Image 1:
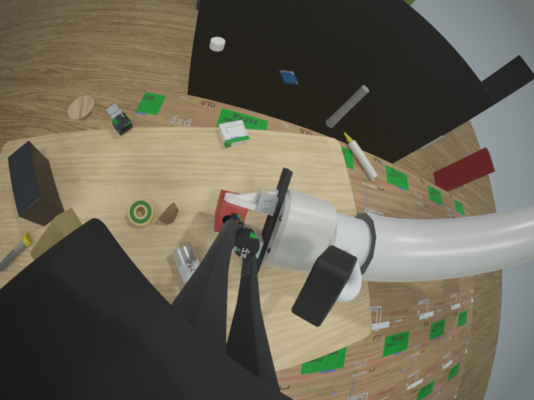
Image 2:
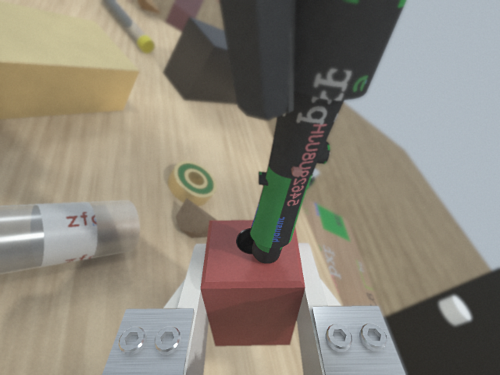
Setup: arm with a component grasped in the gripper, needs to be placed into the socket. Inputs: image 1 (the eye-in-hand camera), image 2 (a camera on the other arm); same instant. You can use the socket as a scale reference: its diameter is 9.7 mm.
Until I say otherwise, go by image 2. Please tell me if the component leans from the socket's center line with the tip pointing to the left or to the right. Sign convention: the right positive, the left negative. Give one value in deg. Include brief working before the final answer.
Tip at (265, 252)
50 mm back along its center line: (312, 93)
If it were straight, that would be at (275, 88)
The difference has a component of 37.9 px to the right
At about 5.63 px/mm, that's 37.9 / 5.63 = 6.7 mm
Its tail end leans asin(6.7 / 50) = 8° that way, so its tip points to the left
Answer: -8

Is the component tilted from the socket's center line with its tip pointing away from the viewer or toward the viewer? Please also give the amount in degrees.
1° away

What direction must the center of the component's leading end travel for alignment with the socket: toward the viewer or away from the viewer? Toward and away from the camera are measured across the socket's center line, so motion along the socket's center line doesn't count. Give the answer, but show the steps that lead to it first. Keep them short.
Image 2: tip at (265, 252), socket at (252, 240)
Image 1: tip at (234, 217), socket at (227, 220)
Let g be the gap along the axis, d the offset away from image 2's camera, and s the offset to the right in image 2
s ≈ 4.2 mm
In image 2 it looks -3.4 mm out along the axis: 0.6 g + 0.8 d - 0.03 s = -3.4
In image 1 it looks 5.8 mm across the axis (right is positive): -0.93 d + 0.38 s = 5.8
Solving: g = 0.6 mm, d = -4.5 mm
Answer: away

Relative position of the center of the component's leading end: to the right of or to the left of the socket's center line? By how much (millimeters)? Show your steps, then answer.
Tip at (265, 252), socket at (252, 240)
Gap along the axis ≈ 0.6 mm
Pushed straight in, it lands at (265, 253)
Its miss has a component of 13.7 px to the right
Scale that way ≈ 3.24 px/mm
Offset = 13.7 / 3.24 = 4.2 mm
Answer: 4.2 mm right
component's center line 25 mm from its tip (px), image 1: (237, 225)
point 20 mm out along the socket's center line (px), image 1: (228, 229)
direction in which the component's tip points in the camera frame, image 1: [-0.25, -0.18, 0.95]
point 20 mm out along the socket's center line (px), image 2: (252, 194)
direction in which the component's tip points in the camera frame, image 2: [-0.14, 0.71, 0.69]
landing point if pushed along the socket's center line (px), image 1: (234, 217)
